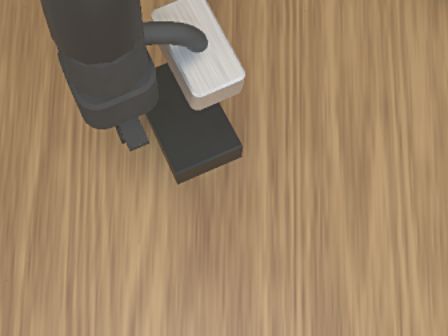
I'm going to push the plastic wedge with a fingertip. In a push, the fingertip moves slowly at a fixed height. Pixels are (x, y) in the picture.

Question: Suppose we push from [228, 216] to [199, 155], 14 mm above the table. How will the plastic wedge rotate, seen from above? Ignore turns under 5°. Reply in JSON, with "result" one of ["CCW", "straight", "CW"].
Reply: {"result": "straight"}

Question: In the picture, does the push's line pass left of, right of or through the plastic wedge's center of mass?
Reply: Through it

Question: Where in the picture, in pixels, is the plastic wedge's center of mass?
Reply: [191, 128]
